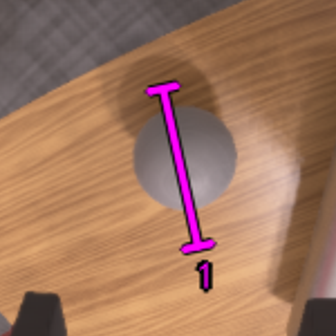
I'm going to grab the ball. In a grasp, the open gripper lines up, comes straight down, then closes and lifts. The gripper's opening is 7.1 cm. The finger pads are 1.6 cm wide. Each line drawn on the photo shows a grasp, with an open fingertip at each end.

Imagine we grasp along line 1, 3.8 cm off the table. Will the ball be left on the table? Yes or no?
Yes
